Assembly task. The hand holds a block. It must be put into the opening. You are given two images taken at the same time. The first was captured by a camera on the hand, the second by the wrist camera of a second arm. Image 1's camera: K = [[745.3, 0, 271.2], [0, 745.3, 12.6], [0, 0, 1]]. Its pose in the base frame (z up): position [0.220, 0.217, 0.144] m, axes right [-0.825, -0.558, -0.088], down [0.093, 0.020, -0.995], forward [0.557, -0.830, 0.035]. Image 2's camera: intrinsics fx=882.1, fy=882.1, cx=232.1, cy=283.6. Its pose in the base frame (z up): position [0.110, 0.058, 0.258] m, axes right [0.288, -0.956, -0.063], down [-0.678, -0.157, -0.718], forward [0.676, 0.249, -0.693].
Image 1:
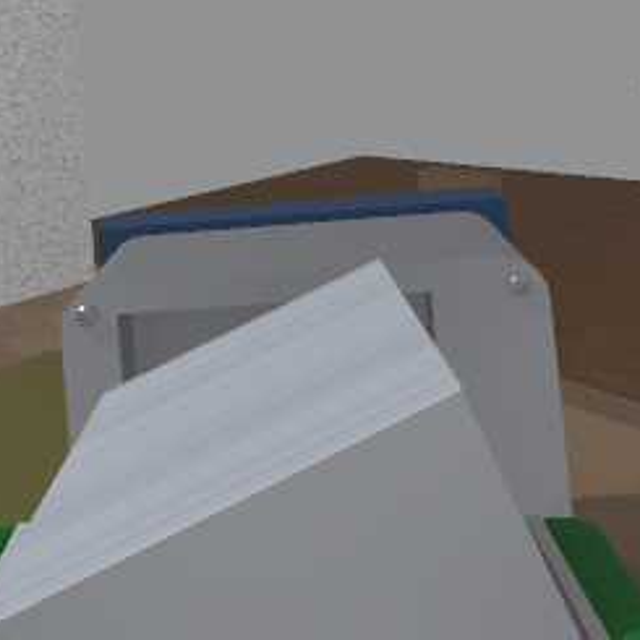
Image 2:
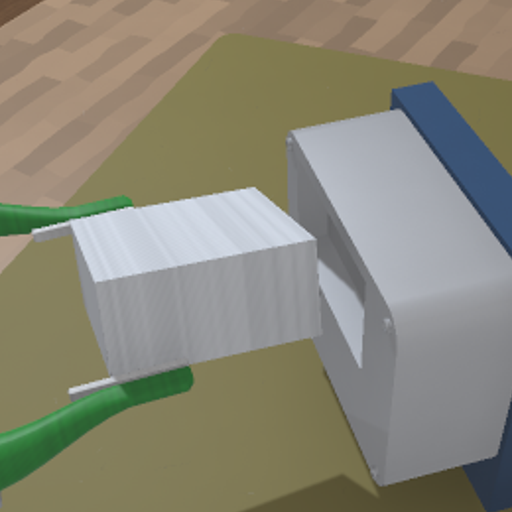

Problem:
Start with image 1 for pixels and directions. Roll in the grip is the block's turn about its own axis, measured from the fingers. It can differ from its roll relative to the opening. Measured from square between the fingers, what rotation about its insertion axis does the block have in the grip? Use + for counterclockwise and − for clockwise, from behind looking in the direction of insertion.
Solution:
25°
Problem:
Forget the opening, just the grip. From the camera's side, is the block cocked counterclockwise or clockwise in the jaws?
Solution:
counterclockwise
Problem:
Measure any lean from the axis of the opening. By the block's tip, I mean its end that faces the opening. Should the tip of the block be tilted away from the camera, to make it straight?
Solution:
No
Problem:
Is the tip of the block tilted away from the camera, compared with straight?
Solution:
Yes
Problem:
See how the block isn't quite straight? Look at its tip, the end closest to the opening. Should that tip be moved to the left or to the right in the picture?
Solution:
Right
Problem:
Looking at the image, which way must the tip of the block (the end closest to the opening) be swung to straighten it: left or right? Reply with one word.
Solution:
right
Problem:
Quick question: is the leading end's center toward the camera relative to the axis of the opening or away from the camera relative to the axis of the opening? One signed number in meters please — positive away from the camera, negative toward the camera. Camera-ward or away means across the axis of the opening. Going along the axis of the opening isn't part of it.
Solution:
-0.005
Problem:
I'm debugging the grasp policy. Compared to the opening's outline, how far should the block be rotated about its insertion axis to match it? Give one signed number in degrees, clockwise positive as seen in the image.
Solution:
20°
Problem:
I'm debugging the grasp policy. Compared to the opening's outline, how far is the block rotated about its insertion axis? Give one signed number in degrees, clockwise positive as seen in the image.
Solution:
-20°
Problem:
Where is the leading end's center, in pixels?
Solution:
(277, 401)
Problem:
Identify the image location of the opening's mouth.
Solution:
(280, 397)
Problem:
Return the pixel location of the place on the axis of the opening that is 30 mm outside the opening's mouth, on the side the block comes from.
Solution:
(273, 492)
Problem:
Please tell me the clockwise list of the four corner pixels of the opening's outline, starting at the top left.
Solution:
(116, 314), (431, 291), (449, 482), (132, 501)
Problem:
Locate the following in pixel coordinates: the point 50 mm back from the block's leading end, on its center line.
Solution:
(278, 590)
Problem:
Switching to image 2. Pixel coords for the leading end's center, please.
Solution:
(286, 255)
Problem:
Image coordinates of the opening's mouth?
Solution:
(327, 259)
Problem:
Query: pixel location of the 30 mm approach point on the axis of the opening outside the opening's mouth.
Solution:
(232, 280)
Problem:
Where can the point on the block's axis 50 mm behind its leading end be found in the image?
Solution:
(121, 288)
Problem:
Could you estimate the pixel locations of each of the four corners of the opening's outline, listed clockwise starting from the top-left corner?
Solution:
(297, 155), (365, 282), (360, 370), (298, 240)
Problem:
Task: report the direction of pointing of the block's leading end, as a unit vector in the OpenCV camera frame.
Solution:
[0.95, -0.20, 0.23]
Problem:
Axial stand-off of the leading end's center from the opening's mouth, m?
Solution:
0.013 m
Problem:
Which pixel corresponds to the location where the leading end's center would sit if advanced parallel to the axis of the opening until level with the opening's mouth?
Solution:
(328, 246)
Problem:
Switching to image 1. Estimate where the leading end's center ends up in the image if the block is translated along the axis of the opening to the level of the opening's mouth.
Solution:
(280, 368)
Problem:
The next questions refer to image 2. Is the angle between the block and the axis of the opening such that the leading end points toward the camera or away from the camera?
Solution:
away
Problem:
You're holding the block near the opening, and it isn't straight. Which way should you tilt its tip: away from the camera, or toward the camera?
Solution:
toward
